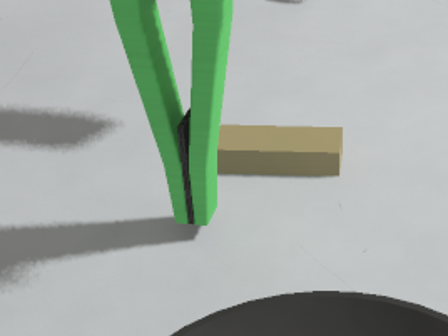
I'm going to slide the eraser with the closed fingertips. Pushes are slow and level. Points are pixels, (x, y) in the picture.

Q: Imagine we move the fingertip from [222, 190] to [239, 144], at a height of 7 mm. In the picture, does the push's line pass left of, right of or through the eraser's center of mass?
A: Left of it

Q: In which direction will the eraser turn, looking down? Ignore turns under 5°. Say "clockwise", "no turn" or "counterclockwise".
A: clockwise
